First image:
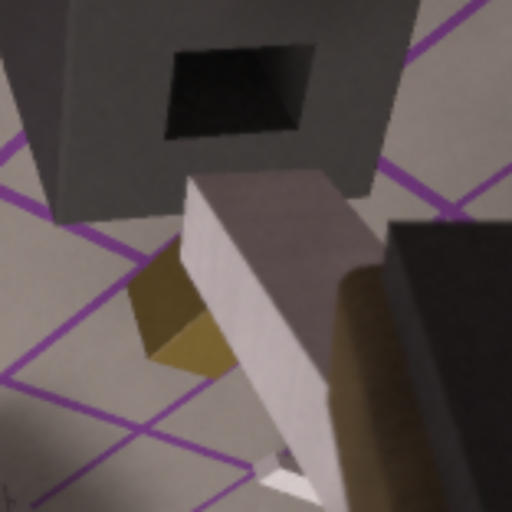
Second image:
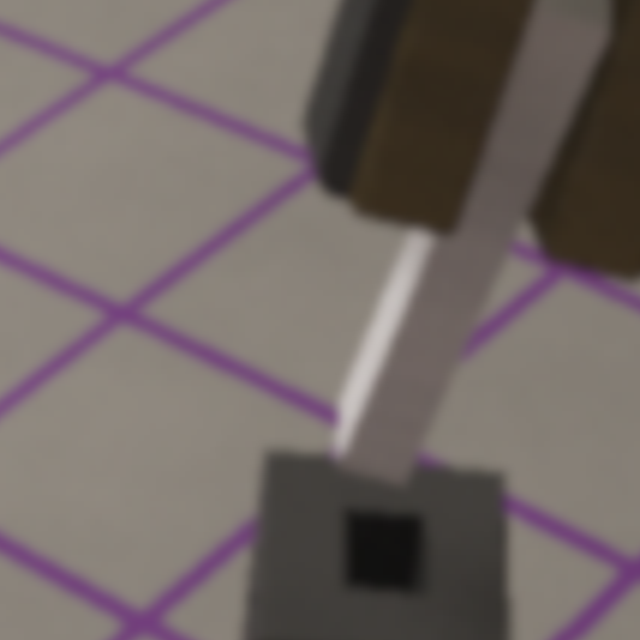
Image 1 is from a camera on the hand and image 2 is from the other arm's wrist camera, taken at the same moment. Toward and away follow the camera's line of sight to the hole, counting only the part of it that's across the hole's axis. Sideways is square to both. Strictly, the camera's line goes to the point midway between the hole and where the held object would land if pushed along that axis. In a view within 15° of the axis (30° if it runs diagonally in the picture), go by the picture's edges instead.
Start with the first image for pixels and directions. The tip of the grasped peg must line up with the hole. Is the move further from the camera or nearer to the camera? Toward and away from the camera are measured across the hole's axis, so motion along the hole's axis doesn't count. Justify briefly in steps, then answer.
The first image: leading end at (249, 214), hole at (239, 92)
The second image: leading end at (373, 442), hole at (384, 551)
Let g be the gap along the axis, d the offset away from the first image's camera, and s the offset to the right in the first image
s ≈ -2.7 mm
In the first image it looks 6.4 mm out along the axis: 0.63 g + 0.77 d + 0.02 s = 6.4
In the second image it looks 8.0 mm out along the axis: 0.73 g - 0.4 d - 0.55 s = 8.0
Solving: g = 9.3 mm, d = 0.7 mm
=> nearer

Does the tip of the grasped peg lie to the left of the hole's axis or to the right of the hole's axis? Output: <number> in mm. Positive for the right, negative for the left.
-2.7

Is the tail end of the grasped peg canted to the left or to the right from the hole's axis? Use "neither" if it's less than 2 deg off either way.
right

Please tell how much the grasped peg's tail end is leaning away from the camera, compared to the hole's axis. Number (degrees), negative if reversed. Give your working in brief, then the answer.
If it were straight, the grasped peg would be seen about 44° from end-on
It's seen about 34° from end-on
Its tail end leans 44 - 34 = 10° nearer to the camera, so its leading end points further from the camera
=> -10
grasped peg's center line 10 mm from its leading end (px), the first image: (312, 303)
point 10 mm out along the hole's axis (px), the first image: (291, 190)
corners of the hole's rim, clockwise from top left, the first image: (174, 51), (316, 43), (298, 130), (163, 140)
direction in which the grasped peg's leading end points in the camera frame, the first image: [-0.26, -0.53, 0.81]
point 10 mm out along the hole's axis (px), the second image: (401, 454)
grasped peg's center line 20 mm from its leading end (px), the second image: (459, 240)
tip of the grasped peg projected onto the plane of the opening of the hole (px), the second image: (358, 531)
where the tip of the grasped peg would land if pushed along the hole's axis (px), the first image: (204, 122)
